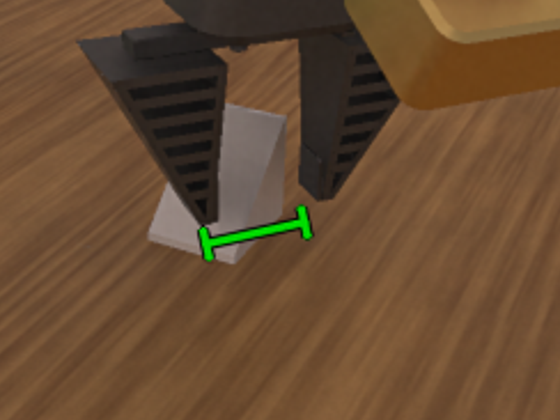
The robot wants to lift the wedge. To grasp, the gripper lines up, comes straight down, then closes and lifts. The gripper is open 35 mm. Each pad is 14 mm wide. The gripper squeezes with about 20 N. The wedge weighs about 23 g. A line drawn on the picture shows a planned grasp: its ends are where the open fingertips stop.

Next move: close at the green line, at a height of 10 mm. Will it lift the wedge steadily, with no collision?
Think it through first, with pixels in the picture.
Open fingertips: (206, 244) and (304, 222)
Way in: clear.
The fingers overlap it by 2 mm from their tips.
They meet a corner or a slope.
That's too steep for friction to hold.
Answer: No.
